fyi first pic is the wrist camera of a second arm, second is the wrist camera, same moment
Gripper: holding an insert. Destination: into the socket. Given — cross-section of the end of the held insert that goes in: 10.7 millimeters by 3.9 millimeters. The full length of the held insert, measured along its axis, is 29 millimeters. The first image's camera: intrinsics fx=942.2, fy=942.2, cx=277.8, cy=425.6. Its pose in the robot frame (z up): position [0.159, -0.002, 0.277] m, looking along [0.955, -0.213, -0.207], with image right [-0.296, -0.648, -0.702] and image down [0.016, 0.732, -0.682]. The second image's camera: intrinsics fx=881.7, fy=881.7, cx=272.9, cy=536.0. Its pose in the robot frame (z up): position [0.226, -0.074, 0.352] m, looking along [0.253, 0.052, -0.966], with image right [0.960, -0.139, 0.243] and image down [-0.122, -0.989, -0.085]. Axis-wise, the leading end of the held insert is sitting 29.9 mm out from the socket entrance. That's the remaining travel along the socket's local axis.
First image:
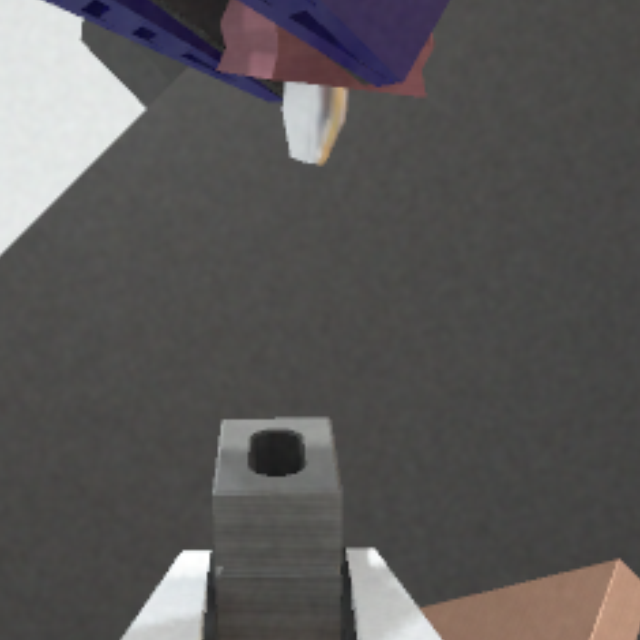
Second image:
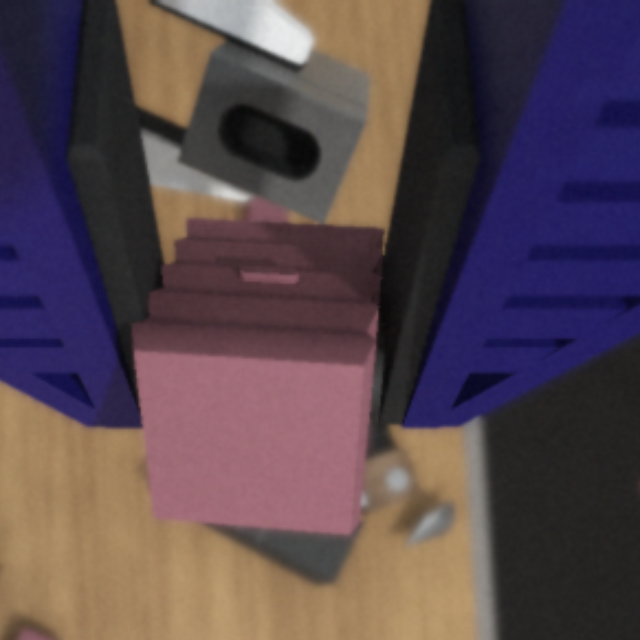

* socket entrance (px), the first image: (276, 451)
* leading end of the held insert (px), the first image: (307, 160)
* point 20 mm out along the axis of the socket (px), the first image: (273, 270)
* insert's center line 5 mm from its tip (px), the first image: (313, 110)
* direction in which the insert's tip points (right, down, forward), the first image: [-0.11, 0.93, 0.36]
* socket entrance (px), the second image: (269, 142)
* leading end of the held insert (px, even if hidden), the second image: (292, 273)
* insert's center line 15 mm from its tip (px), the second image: (272, 352)
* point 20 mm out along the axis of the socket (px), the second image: (248, 181)
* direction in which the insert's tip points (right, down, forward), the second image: [0.12, -0.66, 0.74]
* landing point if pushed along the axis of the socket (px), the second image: (312, 196)
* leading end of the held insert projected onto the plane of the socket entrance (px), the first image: (308, 425)

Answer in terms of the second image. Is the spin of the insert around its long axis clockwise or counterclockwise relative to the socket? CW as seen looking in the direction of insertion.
counterclockwise

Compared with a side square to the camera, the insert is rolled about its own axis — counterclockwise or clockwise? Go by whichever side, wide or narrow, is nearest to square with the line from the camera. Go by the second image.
counterclockwise

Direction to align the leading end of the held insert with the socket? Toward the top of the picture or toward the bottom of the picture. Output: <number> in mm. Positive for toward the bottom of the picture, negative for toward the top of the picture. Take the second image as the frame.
-6.0

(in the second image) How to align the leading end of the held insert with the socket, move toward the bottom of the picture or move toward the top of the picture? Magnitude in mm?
6.0 mm up

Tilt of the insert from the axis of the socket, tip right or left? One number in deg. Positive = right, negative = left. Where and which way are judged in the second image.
1.3

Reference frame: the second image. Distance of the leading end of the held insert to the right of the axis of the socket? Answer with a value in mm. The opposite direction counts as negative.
5.4

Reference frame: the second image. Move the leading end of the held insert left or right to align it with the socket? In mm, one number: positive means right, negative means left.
-5.4

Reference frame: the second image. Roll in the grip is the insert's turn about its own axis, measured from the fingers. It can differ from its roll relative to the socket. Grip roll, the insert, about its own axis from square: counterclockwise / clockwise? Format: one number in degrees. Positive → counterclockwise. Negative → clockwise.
-0.1

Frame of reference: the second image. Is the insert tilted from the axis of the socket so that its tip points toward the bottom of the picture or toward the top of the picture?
up

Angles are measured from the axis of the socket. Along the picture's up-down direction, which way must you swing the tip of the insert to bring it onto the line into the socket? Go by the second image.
Downward

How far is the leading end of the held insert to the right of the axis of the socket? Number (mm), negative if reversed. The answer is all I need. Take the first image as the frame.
3.6

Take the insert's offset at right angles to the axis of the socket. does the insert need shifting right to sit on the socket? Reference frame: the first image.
no
